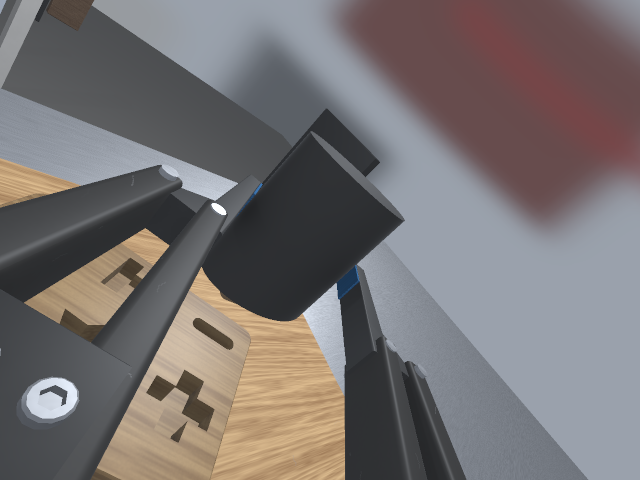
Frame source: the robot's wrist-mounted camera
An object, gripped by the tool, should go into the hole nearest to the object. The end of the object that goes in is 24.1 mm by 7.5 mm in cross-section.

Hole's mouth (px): (213, 333)
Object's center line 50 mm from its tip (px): (310, 229)
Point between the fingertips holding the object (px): (301, 234)
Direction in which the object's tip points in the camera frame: [-0.68, 0.67, 0.30]
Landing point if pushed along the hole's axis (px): (208, 333)
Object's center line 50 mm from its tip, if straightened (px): (310, 228)

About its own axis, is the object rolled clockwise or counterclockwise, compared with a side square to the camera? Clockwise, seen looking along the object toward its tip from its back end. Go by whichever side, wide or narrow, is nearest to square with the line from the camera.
Counterclockwise

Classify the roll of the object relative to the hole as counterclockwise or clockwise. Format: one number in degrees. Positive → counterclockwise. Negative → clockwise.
21

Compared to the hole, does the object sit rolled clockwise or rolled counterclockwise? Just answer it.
Counterclockwise

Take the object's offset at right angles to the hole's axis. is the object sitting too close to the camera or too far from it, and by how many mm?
too close to the camera, 2.3 mm

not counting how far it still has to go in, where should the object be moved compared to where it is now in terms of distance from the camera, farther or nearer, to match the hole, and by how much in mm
farther, 2.3 mm

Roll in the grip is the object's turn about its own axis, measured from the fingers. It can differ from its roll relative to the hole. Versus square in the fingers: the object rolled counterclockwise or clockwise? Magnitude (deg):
Counterclockwise, 21°
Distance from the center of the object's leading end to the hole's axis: 3.0 mm
